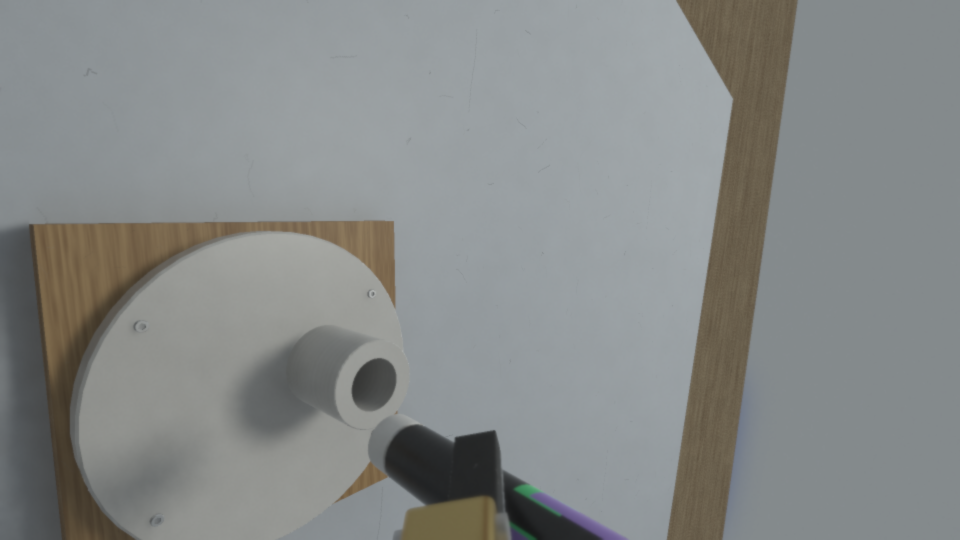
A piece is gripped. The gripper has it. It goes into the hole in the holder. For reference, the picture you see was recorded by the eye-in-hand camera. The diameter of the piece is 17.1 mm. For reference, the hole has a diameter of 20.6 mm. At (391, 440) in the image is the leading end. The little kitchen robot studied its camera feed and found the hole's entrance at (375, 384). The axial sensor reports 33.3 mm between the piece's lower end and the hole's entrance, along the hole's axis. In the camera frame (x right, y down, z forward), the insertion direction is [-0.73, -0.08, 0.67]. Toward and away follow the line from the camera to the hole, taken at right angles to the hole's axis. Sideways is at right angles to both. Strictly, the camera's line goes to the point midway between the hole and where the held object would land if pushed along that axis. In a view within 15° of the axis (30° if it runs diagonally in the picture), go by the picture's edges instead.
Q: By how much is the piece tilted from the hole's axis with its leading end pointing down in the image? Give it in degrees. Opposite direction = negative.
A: -3
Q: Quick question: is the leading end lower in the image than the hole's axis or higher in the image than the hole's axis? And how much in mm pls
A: lower, 14.2 mm
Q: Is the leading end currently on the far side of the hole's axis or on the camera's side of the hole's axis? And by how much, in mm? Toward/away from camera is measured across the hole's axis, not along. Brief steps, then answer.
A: Leading end at (391, 440), hole at (375, 384)
Gap along the axis ≈ 33.3 mm
Pushed straight in, it lands at (334, 411)
Its miss has a component of 24.2 px towards the camera
Scale that way ≈ 2.15 px/mm
Offset = 24.2 / 2.15 = 11.3 mm
Answer: camera's side, 11.3 mm
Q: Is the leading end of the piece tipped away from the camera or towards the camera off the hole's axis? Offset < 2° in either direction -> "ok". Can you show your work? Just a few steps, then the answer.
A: Leading end at (391, 440)
50 mm back along its center line: (501, 512)
If it were straight, that would be at (518, 506)
The difference has a component of 12.5 px towards the camera
At about 2.29 px/mm, that's 12.5 / 2.29 = 5.5 mm
Its tail end leans asin(5.5 / 50) = 6° that way, so its leading end points away from the camera
Answer: away
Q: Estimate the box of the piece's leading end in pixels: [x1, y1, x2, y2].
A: [369, 416, 411, 465]
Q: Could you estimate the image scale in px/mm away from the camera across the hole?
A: 2.0
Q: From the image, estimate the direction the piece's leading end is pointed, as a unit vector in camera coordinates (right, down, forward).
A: [-0.65, -0.07, 0.76]
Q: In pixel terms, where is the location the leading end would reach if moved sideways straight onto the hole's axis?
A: (433, 408)
